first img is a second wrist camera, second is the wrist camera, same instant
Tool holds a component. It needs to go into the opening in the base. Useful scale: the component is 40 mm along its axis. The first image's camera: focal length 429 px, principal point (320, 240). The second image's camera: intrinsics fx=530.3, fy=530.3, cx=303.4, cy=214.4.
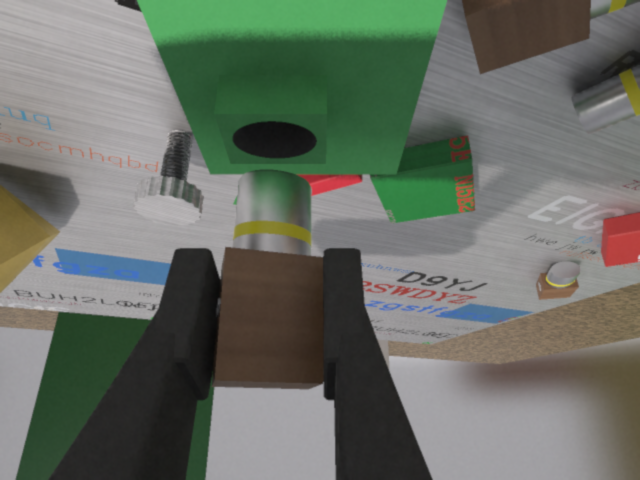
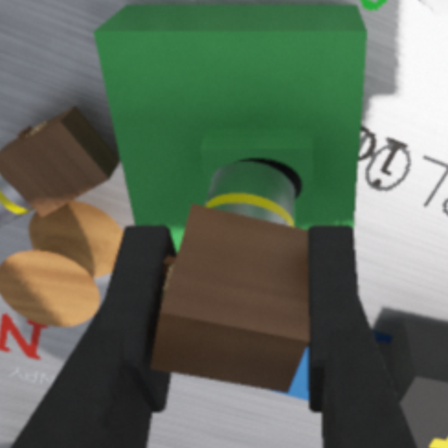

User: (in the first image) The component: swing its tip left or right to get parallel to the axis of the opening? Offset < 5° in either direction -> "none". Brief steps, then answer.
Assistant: Tip at (275, 183)
30 mm back along its center line: (268, 327)
If it were straight, that would be at (268, 327)
The difference has a component of 0.0 px right
At about 5.65 px/mm, that's 0.0 / 5.65 = 0.0 mm
Its back end leans asin(0.0 / 30) = 0° that way
Answer: none

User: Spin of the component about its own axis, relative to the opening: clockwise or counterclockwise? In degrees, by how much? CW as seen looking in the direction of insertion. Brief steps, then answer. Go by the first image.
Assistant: Across its tip, its midline runs from (241, 178) to (309, 187)
Matched to the opening, that would run from (241, 183) to (310, 183)
So it's rolled about 16° clockwise
Answer: clockwise, 16°

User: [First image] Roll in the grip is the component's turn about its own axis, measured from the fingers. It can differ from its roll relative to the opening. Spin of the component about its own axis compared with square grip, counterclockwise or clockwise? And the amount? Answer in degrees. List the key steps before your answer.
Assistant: Across its tip, its midline runs from (241, 178) to (309, 187)
Square in the fingers, that would run from (241, 183) to (310, 183)
So it's rolled about 16° clockwise
Answer: clockwise, 16°

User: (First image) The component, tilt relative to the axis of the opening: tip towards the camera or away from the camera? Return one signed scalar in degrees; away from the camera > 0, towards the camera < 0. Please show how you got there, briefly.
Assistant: If it were straight, the component would be seen about 58° from end-on
It's seen about 58° from end-on
Its back end leans 58 - 58 = 0°
Answer: 0

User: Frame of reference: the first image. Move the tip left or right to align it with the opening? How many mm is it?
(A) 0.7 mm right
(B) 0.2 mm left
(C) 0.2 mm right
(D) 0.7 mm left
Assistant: D

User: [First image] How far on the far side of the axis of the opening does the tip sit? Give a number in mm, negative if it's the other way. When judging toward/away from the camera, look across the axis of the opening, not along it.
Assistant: 4.2

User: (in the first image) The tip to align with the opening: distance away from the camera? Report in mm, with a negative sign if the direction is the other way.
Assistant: -4.2
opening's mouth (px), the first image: (274, 141)
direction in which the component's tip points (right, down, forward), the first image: [0.00, -0.91, 0.41]
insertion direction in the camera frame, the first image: [0.00, -0.91, 0.41]
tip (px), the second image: (254, 186)
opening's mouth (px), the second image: (258, 185)
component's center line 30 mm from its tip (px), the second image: (236, 298)
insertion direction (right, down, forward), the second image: [0.00, -0.55, 0.83]
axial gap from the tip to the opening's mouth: 7.4 mm
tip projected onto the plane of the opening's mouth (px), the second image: (257, 166)
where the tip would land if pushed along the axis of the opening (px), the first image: (277, 153)

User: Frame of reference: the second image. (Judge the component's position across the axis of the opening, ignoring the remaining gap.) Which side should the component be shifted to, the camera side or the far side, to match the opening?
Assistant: The far side, 4.2 mm.

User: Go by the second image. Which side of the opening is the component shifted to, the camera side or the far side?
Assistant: The camera side, 4.2 mm.
